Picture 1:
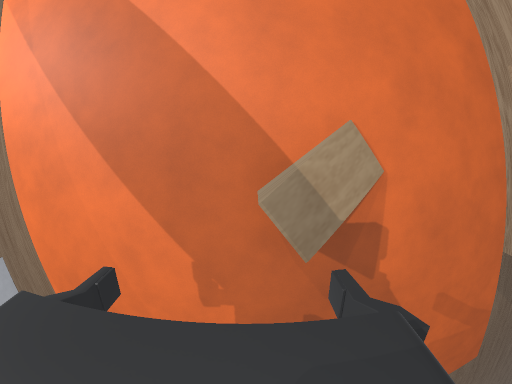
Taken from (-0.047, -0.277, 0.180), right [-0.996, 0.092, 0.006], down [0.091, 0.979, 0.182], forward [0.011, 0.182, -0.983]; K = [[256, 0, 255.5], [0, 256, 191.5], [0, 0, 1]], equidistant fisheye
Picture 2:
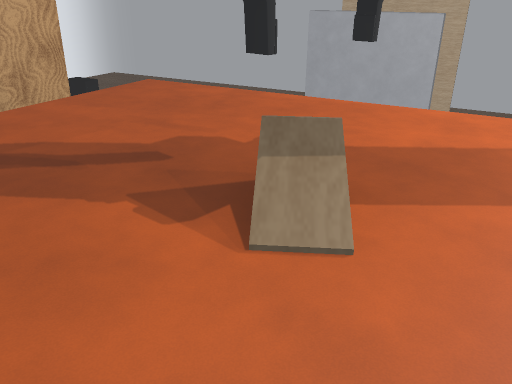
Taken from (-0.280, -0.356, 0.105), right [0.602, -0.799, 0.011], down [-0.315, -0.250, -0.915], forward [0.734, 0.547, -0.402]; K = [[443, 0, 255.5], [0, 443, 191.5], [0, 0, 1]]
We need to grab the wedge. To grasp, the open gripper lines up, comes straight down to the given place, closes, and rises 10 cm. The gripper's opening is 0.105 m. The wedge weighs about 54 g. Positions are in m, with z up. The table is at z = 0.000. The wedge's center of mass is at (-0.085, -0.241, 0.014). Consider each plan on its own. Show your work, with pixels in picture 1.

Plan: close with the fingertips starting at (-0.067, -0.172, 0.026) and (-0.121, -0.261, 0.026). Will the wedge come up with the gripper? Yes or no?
Open fingertips: (296, 295) and (371, 160)
Their height above the table: 0.026 m
Way in: clear.
The fingers overlap it by 0.009 m from their tips.
They meet a corner or a slope.
That's too steep for friction to hold.
Answer: No

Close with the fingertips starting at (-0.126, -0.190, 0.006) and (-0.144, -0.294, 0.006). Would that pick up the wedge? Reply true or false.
Open fingertips: (364, 250) and (384, 114)
Their height above the table: 0.006 m
Way in: clear.
The fingers overlap it by 0.005 m from their tips.
They meet a corner or a slope.
That's too steep for friction to hold.
Answer: false

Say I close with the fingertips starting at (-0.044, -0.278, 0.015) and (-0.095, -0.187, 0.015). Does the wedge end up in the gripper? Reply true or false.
Open fingertips: (248, 142) and (331, 265)
Their height above the table: 0.015 m
Way in: clear.
The fingers overlap it by 0.025 m from their tips.
Width at the pads: 0.047 m
Once gripped, the pads press on it head-on.
Weight: about 54 g
Center of mass: (314, 194), 0.017 m horizontally from the middle of where it's gripped
The pads can hold that.
Answer: true

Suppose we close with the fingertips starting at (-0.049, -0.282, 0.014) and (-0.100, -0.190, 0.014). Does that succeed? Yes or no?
Open fingertips: (256, 136) and (336, 259)
Their height above the table: 0.014 m
Way in: clear.
The fingers overlap it by 0.023 m from their tips.
Width at the pads: 0.047 m
Once gripped, the pads press on it head-on.
Weight: about 54 g
Center of mass: (314, 194), 0.011 m horizontally from the middle of where it's gripped
The pads can hold that.
Answer: Yes

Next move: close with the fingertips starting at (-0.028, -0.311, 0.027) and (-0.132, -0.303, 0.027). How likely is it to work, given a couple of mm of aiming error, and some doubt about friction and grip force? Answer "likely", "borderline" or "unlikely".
Open fingertips: (216, 91) and (381, 96)
Their height above the table: 0.027 m
Way in: clear.
Between the pads: nothing. They close 0.039 m to the side of it.
Answer: unlikely
